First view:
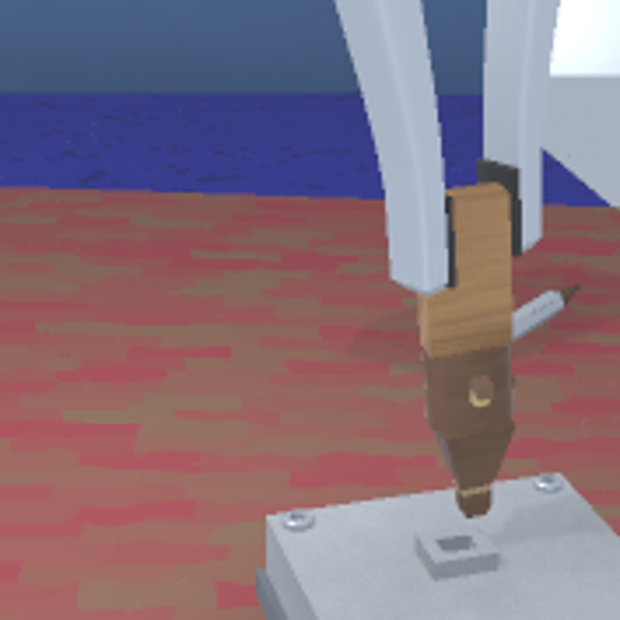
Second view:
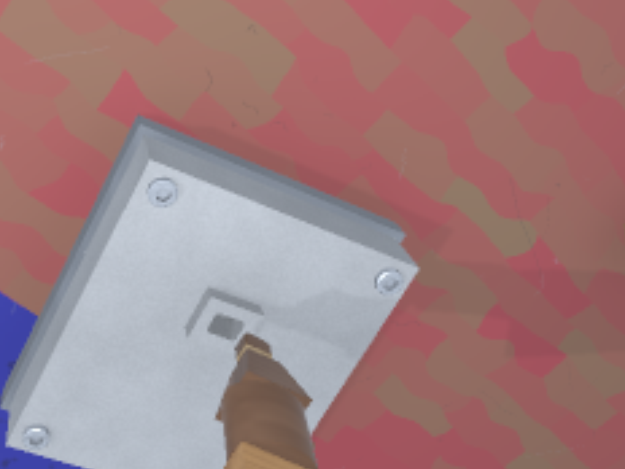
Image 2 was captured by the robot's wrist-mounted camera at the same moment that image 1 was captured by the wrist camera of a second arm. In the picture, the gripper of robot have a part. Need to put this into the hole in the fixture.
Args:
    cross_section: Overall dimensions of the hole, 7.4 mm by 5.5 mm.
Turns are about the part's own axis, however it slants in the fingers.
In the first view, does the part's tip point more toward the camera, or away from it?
Away

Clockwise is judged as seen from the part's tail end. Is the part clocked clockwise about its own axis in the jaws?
Yes
